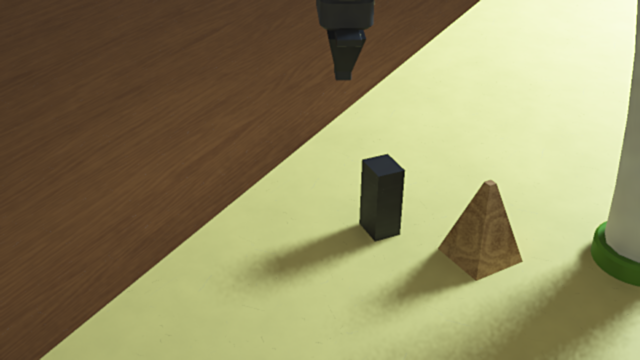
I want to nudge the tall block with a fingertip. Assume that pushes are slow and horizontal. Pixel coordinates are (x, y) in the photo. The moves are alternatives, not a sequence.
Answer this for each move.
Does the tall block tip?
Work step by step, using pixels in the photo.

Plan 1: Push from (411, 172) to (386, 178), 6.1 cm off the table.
Center of mass: (381, 197)
The push is 6.1 cm up, and the edge of the base is 1.5 cm past the center of mass.
Tipping takes table friction over about 0.2, and most tables have more.
Answer: Yes

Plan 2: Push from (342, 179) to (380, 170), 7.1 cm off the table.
Center of mass: (381, 197)
The push is 7.1 cm up, and the edge of the base is 1.4 cm past the center of mass.
Tipping takes table friction over about 0.2, and most tables have more.
Answer: Yes
